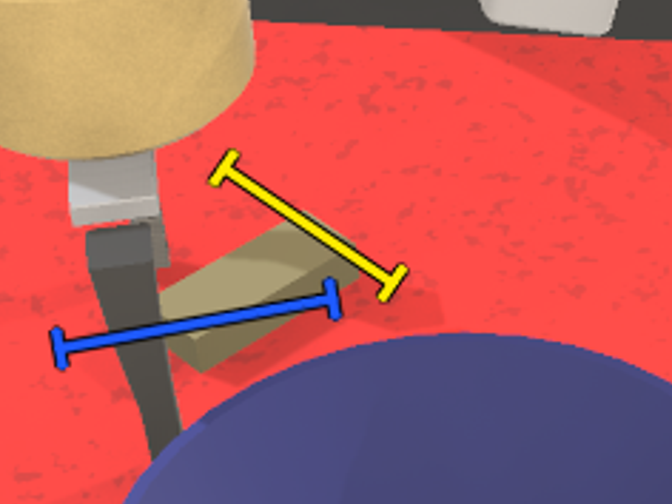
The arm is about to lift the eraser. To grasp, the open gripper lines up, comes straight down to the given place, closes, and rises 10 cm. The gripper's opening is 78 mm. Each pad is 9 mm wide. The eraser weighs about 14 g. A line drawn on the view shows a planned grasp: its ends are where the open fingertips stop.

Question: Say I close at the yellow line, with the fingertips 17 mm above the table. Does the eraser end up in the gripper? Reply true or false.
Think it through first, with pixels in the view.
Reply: Open fingertips: (223, 167) and (392, 283)
Way in: clear.
Between the pads: nothing. They close 4 mm short of it.
Answer: false
